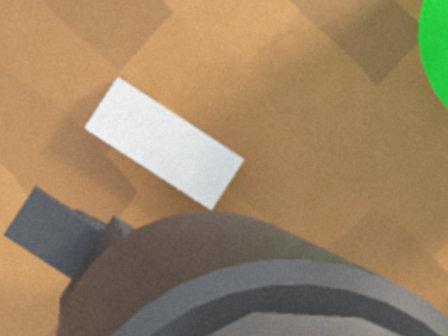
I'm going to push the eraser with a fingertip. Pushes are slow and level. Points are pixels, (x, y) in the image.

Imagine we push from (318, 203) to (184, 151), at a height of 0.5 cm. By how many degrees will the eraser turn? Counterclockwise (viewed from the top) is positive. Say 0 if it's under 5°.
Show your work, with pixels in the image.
In the image, it goes mostly left.
The center of mass is at (162, 143).
The push's line passes through the center of mass.
Pushing left, through the center of mass, slides it with almost no turn.
Answer: 0
